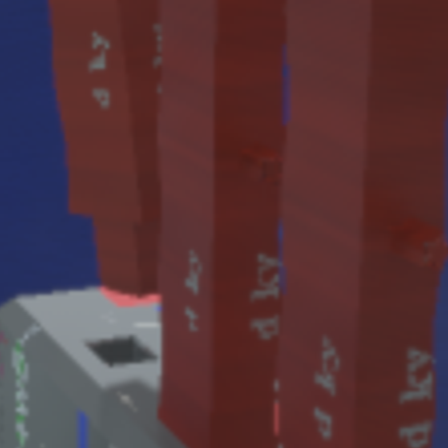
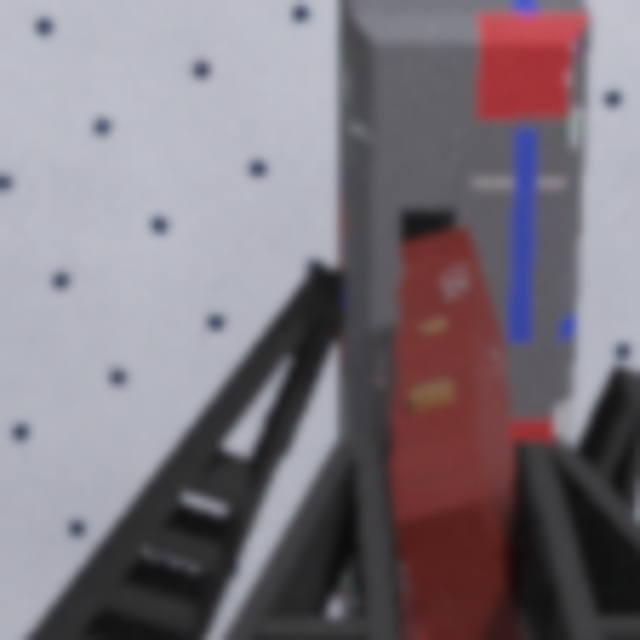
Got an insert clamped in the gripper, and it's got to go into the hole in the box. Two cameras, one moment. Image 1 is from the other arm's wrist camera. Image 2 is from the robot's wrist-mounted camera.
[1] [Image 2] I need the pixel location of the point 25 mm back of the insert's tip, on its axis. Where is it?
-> [454, 354]
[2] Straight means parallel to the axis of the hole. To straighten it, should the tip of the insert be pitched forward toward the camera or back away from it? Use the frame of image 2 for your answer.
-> The tip should be pitched forward toward the camera.
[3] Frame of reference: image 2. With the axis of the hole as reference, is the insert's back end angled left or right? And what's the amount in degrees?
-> 3 degrees left
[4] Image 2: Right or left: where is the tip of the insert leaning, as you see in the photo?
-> right
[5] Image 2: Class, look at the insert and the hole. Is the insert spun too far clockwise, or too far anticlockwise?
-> anticlockwise
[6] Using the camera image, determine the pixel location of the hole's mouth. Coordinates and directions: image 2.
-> [427, 245]
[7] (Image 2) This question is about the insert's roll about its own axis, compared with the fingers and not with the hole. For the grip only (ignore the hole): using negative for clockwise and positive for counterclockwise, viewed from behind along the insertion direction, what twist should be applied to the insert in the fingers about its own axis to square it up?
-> -17°
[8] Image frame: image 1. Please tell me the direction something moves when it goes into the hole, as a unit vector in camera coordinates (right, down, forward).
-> [0.01, 0.95, 0.32]
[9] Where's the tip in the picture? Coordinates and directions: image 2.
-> [452, 269]
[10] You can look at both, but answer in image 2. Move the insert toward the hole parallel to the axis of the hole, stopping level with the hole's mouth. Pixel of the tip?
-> [447, 244]
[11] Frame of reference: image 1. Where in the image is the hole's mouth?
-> [121, 350]
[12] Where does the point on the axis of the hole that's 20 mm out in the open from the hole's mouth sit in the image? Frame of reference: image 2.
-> [441, 327]
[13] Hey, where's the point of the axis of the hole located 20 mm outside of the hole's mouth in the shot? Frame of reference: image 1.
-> [120, 169]
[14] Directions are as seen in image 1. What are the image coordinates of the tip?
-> [138, 290]
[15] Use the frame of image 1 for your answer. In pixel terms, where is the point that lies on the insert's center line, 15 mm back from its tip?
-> [123, 151]
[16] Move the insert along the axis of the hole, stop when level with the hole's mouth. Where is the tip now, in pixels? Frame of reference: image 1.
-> [139, 347]
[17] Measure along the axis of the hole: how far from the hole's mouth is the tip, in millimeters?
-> 6.5 mm
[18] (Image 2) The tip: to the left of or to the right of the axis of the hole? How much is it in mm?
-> 2.1 mm right
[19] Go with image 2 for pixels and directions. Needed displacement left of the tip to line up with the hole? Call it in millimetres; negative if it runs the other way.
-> 2.1
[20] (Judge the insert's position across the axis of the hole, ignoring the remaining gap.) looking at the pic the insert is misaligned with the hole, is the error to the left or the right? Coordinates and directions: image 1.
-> to the right
